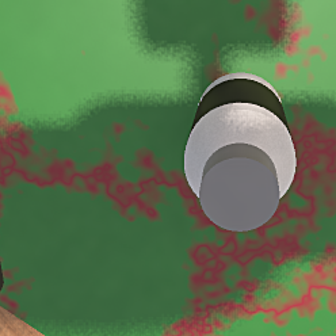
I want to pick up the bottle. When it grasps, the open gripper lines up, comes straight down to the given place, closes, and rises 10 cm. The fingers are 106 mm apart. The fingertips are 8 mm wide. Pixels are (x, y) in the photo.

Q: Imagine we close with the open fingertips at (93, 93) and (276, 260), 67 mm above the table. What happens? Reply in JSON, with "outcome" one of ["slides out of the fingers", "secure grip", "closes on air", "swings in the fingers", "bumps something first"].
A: {"outcome": "slides out of the fingers"}
